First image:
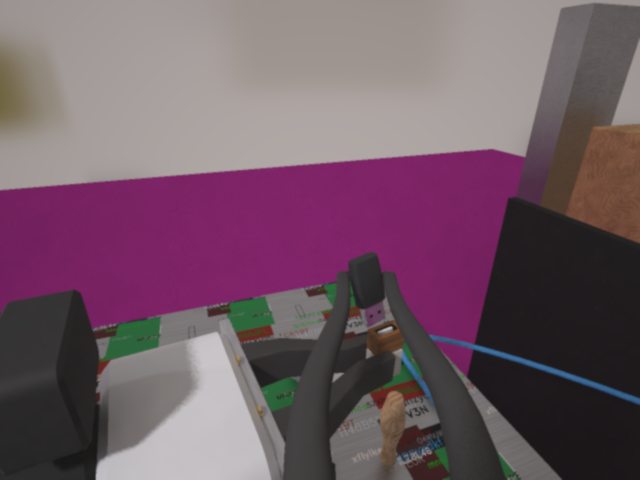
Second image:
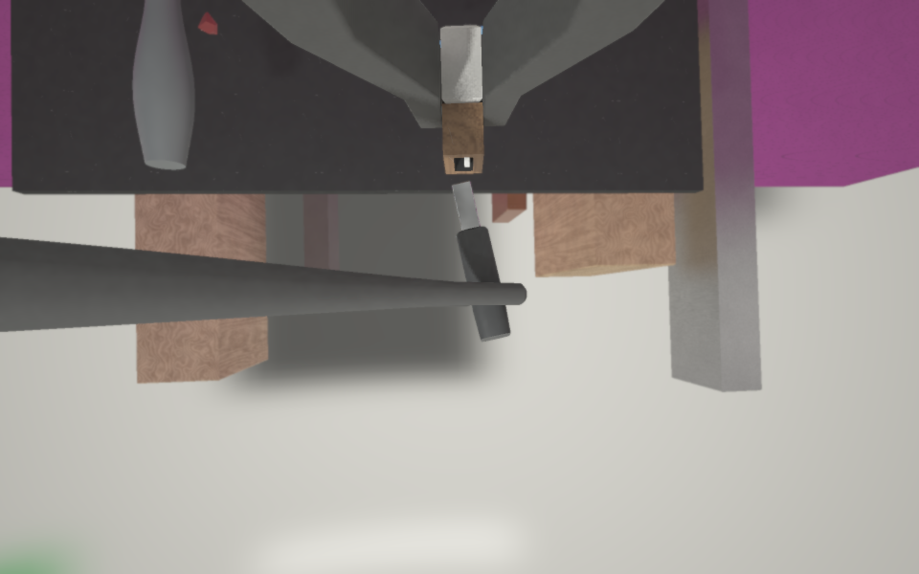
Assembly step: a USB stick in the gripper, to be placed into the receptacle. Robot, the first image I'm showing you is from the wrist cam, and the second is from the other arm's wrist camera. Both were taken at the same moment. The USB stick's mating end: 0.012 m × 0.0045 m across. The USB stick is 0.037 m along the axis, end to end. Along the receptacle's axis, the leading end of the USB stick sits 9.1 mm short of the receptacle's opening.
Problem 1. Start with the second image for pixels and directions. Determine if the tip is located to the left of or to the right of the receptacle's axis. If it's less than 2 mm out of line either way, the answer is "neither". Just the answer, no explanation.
neither
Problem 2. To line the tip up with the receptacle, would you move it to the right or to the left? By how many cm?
Right, 0.05 cm
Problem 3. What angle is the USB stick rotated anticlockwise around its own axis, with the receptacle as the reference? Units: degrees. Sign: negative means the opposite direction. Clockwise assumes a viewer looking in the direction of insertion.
+2
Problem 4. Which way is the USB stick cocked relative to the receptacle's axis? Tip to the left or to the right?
Left
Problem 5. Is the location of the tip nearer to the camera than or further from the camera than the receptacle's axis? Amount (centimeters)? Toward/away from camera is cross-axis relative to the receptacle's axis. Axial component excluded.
Nearer, 0.87 cm
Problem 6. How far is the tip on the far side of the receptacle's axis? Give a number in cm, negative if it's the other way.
-0.87
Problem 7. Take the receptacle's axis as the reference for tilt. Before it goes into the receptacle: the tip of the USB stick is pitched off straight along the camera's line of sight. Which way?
Away from the lens
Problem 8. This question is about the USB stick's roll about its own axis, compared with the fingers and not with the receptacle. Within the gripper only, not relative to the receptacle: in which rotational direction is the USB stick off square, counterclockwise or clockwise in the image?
Counterclockwise
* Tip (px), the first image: [374, 321]
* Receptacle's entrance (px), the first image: [386, 329]
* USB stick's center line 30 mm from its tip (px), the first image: [365, 271]
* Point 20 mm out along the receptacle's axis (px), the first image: [388, 299]
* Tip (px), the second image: [462, 191]
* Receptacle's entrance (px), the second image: [463, 164]
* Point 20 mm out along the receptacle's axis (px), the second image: [465, 239]
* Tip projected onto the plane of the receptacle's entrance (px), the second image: [461, 154]
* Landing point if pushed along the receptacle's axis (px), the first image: [373, 335]
